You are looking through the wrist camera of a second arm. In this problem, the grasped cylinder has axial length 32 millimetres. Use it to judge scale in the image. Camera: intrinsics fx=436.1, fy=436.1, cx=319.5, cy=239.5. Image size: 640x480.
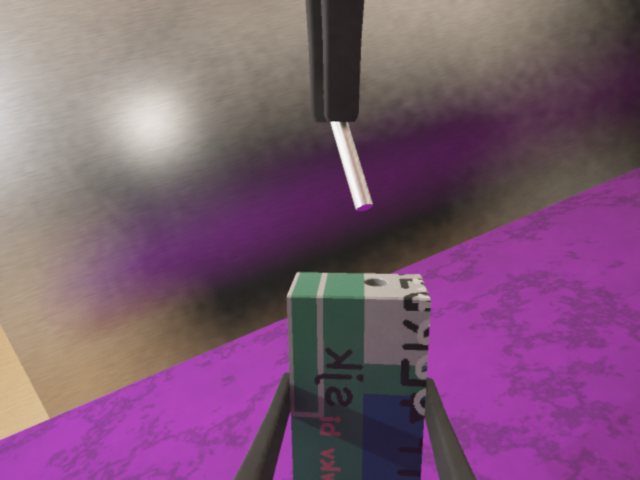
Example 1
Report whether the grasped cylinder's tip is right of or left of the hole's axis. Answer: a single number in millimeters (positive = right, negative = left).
-3.1

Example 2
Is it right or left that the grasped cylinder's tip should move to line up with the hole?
right

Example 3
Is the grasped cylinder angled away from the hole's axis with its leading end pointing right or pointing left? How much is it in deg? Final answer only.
right, 17°

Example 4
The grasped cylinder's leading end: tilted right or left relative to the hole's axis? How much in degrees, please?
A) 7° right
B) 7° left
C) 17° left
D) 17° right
D

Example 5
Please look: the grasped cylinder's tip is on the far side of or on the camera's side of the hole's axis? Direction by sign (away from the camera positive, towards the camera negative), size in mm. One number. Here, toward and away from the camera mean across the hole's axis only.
-1.4

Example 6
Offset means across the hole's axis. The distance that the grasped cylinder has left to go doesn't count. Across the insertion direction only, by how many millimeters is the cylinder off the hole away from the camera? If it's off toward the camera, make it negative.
-1.4 mm

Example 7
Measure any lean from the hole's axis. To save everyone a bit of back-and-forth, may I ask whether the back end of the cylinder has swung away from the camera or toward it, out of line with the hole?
Away

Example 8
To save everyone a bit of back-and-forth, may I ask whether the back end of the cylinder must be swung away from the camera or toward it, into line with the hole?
Toward

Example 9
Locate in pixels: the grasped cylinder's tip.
(364, 207)

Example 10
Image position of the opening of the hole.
(376, 282)

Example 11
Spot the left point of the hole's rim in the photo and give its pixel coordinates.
(364, 281)

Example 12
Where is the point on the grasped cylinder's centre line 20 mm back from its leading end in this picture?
(343, 135)

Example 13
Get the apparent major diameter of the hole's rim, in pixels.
23 px

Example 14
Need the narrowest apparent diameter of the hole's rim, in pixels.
8 px

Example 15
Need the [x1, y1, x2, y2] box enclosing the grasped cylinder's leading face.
[356, 203, 372, 211]

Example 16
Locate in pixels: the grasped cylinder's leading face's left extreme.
(356, 209)

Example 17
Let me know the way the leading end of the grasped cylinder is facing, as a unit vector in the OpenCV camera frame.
[0.24, 0.93, -0.29]

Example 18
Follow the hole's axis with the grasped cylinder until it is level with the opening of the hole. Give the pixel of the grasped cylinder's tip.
(363, 283)

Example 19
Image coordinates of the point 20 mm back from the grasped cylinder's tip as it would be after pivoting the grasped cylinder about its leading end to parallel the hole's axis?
(365, 120)
